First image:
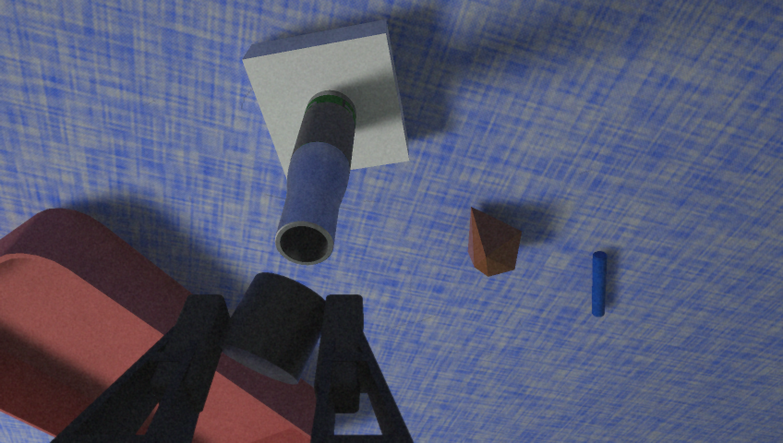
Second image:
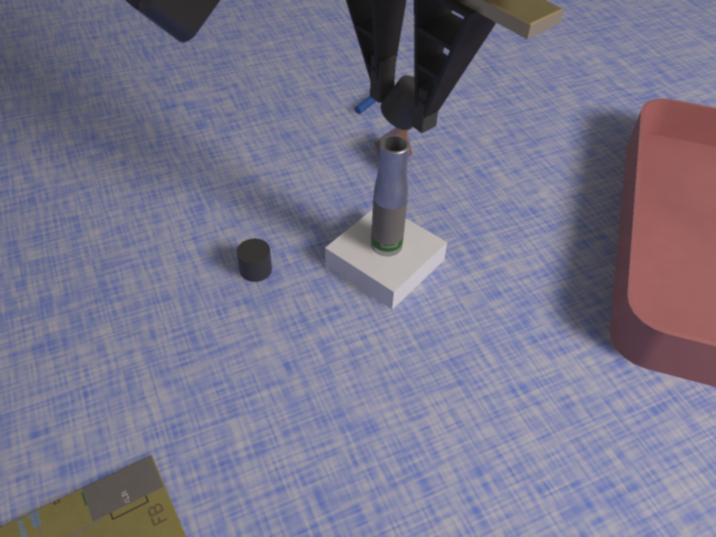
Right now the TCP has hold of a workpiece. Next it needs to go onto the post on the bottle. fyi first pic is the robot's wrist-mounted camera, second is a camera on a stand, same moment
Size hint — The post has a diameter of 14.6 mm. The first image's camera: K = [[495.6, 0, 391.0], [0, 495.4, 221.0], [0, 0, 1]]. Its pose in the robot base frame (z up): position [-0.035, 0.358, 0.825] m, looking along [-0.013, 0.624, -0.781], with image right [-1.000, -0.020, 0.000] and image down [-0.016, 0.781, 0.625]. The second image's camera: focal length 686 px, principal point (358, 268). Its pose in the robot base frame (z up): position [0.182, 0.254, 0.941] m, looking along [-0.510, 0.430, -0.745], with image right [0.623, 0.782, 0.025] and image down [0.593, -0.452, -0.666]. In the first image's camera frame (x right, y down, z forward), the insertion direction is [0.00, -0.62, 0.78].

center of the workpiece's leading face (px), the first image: (293, 294)
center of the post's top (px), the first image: (304, 244)
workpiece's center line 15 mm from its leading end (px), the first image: (260, 356)
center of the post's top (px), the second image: (394, 143)
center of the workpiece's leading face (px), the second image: (396, 115)
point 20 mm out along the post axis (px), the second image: (397, 109)
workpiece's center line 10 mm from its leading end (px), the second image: (408, 100)
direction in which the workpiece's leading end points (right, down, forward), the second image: [-0.49, 0.52, 0.70]
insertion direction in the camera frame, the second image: [-0.02, 0.67, 0.75]
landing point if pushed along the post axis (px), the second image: (394, 143)
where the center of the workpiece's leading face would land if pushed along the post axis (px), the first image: (304, 244)
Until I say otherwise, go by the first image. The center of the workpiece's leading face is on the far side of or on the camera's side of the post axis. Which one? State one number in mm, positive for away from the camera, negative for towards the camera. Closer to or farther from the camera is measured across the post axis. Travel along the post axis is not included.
0
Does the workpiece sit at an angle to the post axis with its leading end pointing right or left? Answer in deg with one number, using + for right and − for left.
16
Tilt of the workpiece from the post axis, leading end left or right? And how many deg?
right, 16°
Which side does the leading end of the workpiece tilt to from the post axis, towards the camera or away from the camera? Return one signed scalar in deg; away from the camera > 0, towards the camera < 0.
-24
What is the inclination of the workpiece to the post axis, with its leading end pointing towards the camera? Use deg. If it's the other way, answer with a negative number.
24
